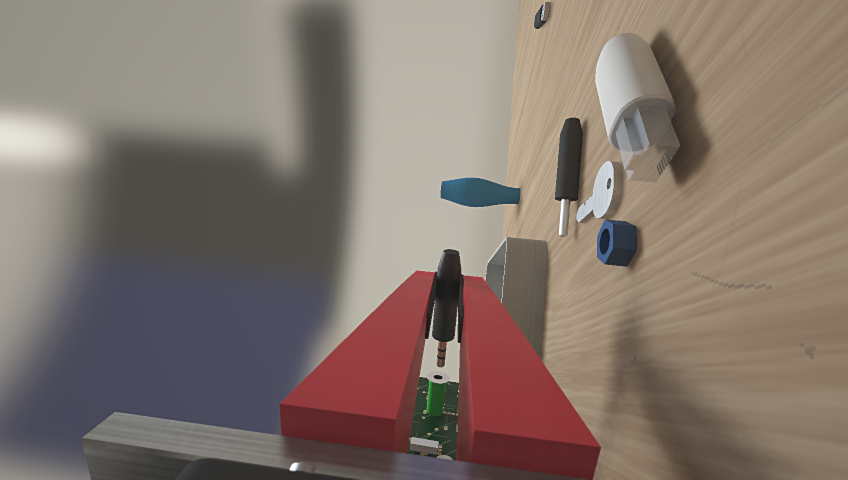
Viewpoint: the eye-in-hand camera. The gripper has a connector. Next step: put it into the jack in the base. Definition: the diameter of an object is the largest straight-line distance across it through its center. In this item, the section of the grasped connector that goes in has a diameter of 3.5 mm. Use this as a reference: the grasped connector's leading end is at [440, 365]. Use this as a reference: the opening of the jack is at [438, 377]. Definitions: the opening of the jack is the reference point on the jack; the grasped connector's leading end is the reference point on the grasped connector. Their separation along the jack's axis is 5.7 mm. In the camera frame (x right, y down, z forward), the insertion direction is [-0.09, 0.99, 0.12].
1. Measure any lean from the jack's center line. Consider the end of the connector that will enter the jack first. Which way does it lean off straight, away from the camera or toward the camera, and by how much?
Away from the camera, 9°
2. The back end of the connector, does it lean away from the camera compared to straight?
No
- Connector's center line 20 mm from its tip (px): [444, 322]
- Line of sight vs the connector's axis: 55°
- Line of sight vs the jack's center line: 62°
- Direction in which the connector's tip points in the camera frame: [-0.07, 0.96, 0.28]
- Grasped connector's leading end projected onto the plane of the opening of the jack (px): [439, 378]
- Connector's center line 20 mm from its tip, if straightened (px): [445, 319]
